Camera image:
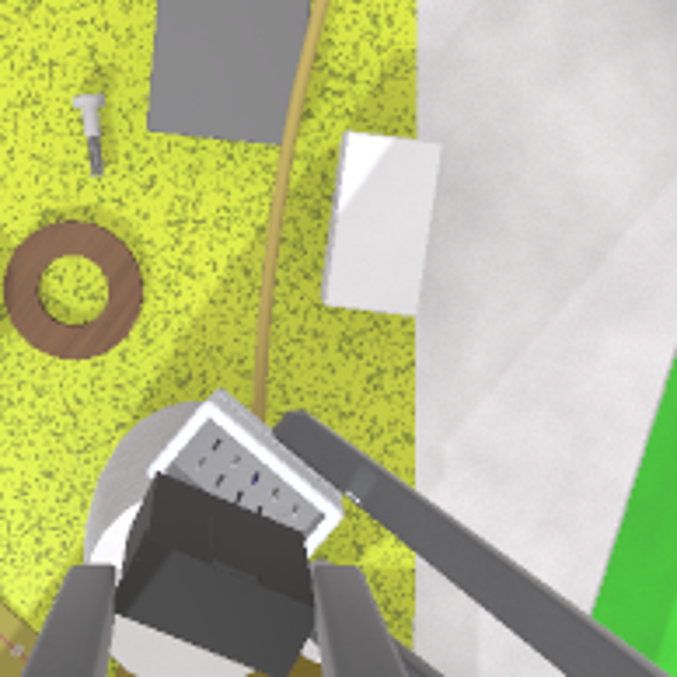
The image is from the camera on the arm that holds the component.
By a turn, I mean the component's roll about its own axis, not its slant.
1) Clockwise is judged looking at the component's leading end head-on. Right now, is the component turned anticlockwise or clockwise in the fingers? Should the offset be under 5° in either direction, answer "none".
Anticlockwise

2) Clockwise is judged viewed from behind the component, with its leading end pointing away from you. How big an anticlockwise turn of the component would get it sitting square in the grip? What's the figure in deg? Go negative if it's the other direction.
24

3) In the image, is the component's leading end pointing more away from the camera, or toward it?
Away

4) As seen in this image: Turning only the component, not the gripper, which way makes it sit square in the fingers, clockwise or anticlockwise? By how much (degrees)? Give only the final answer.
24° anticlockwise
